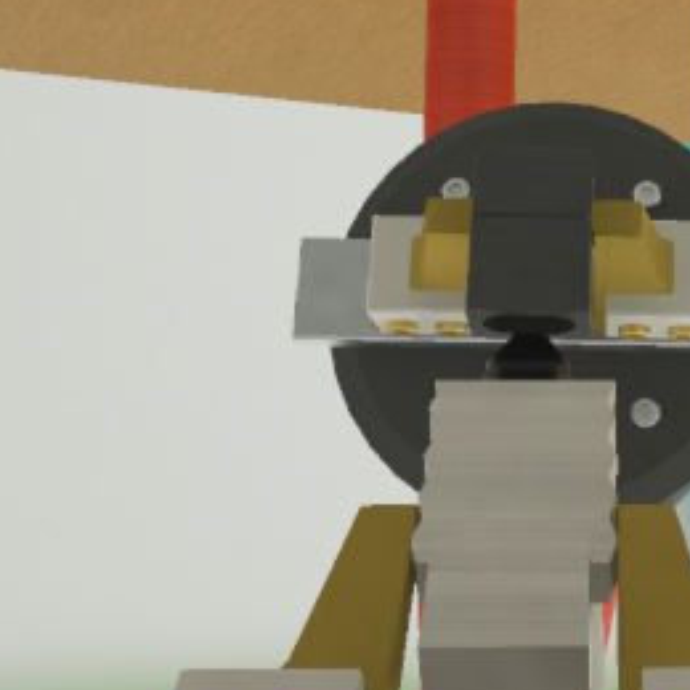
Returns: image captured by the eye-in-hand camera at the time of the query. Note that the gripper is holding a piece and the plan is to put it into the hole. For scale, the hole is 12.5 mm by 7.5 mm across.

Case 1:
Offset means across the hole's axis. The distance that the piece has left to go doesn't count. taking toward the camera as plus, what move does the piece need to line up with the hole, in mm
+4.3 mm
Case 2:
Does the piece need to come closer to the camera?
Yes.
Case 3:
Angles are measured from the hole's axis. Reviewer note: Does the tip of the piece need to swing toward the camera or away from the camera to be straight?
The tip needs to swing 32.2° toward the camera.
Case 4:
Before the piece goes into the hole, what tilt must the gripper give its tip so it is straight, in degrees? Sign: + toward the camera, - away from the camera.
+32.2°
